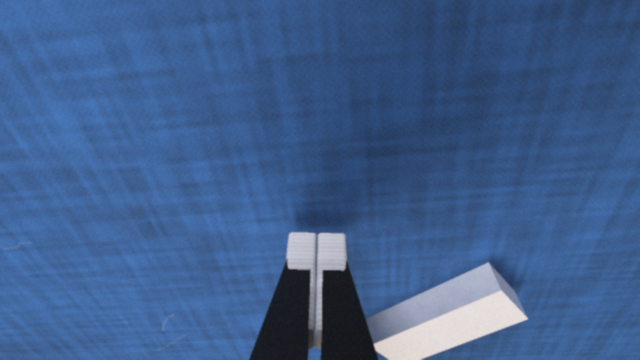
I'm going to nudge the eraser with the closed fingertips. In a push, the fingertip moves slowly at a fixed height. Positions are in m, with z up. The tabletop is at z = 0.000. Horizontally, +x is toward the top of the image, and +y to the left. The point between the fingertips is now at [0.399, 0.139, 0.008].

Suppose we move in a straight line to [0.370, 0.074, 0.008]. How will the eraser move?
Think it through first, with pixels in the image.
The push goes from [317, 243] to [486, 297].
In the image, it goes mostly right.
The center of mass is at [440, 318]. Projected to the push's height, it's at [442, 322].
The push's line passes above the center of mass.
Pushing right, above the center of mass, turns it clockwise.
Answer: It slides, and turns clockwise by about 25° (seen from above).
